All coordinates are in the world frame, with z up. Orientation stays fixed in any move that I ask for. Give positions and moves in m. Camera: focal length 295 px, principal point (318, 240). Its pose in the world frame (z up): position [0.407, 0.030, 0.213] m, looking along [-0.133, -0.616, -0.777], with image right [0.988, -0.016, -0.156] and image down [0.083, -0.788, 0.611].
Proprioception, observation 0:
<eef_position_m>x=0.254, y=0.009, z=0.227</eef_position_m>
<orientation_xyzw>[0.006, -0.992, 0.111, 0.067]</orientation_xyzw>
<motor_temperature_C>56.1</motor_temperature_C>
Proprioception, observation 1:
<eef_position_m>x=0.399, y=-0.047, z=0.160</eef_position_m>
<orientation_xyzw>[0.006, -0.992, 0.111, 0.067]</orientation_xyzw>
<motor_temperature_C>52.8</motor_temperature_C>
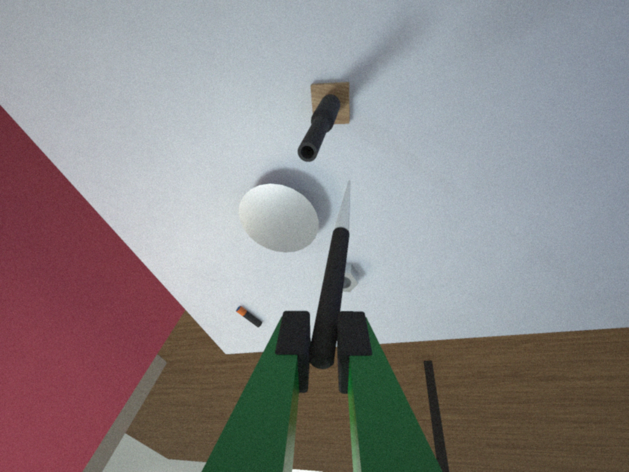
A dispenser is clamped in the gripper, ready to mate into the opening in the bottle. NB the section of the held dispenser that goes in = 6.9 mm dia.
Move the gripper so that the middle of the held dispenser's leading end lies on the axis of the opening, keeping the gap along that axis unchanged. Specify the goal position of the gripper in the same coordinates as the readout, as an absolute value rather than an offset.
x=0.375, y=-0.033, z=0.160
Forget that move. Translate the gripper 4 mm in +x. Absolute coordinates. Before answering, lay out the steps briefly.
Now at x=0.399, y=-0.047, z=0.160
Move by x=0.004, y=0.000, z=0.000
x: 0.399 + 0.004 = 0.403
y: -0.047 + 0.000 = -0.047
z: 0.160 + 0.000 = 0.160
So: x=0.403, y=-0.047, z=0.160
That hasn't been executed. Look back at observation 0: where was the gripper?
x=0.254, y=0.009, z=0.227
